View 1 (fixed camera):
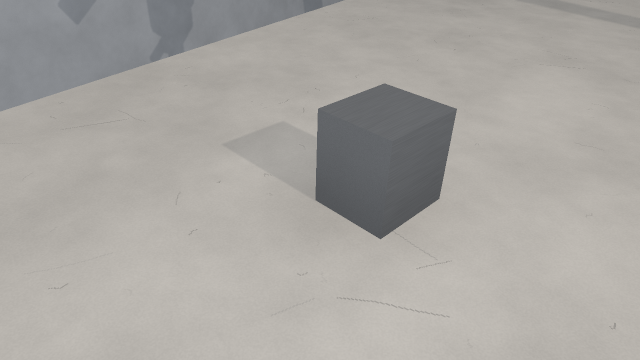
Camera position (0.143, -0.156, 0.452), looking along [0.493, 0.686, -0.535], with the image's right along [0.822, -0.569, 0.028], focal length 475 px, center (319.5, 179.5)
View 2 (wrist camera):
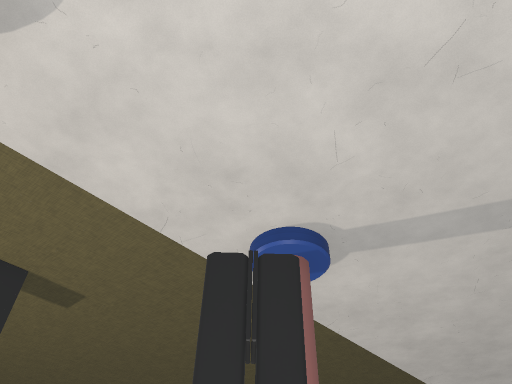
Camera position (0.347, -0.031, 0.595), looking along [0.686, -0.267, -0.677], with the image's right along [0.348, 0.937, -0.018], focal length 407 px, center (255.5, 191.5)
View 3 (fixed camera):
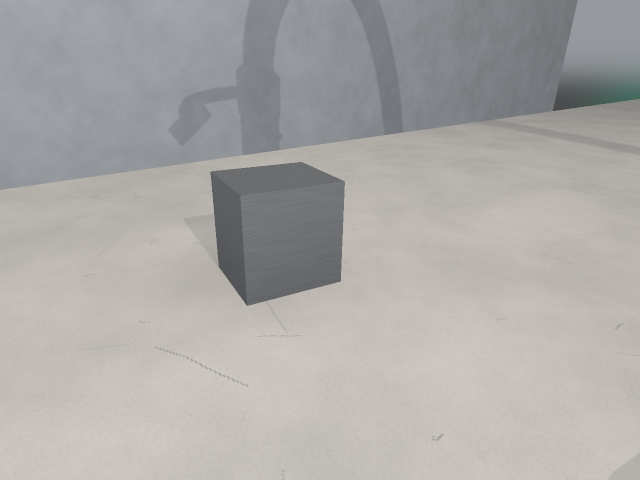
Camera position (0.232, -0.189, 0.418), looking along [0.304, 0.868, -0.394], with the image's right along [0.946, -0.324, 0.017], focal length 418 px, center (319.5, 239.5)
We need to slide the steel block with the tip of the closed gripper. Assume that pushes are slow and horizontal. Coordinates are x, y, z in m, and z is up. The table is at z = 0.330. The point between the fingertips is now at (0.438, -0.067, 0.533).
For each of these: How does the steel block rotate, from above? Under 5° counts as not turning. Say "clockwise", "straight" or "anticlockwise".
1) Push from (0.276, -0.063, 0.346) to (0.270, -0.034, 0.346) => straight
